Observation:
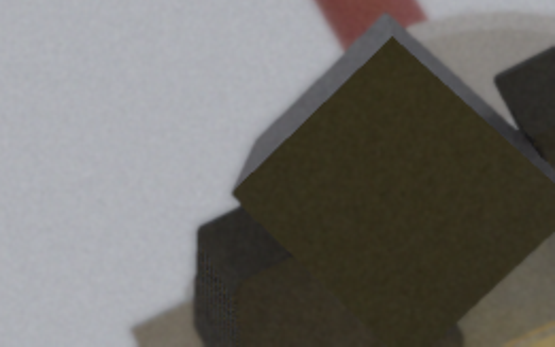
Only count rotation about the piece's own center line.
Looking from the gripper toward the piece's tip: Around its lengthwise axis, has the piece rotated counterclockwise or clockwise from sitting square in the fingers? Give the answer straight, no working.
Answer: Clockwise
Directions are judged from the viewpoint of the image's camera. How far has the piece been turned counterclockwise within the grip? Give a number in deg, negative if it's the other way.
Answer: +16
